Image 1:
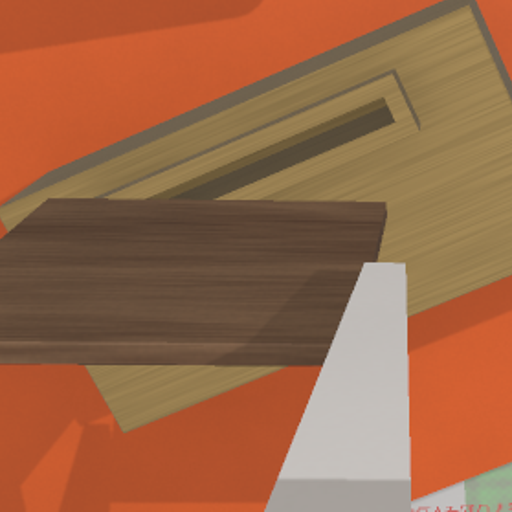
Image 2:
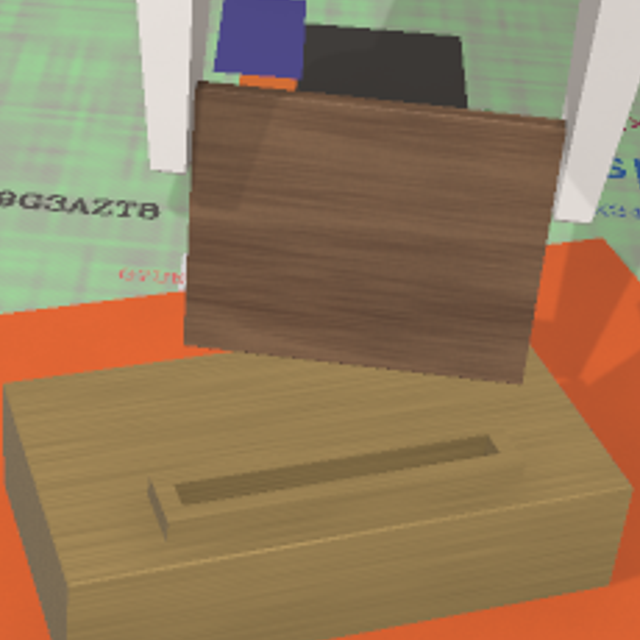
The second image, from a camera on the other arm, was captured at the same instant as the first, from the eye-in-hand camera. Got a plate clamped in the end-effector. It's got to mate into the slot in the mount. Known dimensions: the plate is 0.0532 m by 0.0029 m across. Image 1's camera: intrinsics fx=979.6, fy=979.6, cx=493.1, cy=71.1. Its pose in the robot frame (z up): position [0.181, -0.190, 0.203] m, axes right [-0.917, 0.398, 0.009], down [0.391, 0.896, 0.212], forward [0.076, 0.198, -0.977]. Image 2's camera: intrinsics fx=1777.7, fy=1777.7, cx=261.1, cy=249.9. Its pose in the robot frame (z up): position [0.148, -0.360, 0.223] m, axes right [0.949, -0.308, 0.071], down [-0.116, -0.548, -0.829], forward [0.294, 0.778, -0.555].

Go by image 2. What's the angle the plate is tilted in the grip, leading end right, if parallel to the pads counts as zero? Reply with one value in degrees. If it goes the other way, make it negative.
+0.8

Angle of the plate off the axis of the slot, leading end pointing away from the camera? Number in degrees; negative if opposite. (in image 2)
-1.2

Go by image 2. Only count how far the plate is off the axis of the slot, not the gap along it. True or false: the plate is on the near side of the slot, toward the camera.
True

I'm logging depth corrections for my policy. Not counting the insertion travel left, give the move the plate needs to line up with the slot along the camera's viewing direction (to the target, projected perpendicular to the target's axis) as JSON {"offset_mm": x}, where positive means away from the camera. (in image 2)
{"offset_mm": 0.9}

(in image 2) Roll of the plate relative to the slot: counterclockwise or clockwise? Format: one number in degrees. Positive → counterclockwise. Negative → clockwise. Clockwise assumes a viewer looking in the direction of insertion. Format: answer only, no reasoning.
-24.6

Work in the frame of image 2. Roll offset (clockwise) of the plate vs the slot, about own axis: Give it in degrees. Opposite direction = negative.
+24.6
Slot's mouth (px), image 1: (251, 168)
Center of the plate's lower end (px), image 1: (219, 207)
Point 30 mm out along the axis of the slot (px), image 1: (205, 229)
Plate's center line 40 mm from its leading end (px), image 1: (135, 331)
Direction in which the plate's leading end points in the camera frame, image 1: [-0.02, -0.23, 0.97]
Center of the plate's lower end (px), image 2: (352, 360)
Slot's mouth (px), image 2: (340, 468)
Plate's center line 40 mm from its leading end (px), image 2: (376, 137)
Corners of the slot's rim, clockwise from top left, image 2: (173, 484), (487, 434), (500, 453), (182, 505)
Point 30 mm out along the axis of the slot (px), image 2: (358, 321)
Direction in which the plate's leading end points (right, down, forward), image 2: [-0.06, 0.84, 0.54]
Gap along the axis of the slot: 23.0 mm
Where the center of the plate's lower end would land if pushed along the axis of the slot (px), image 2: (338, 472)
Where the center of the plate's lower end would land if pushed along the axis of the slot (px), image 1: (252, 163)

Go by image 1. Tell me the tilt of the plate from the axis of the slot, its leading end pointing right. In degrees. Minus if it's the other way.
-0.7
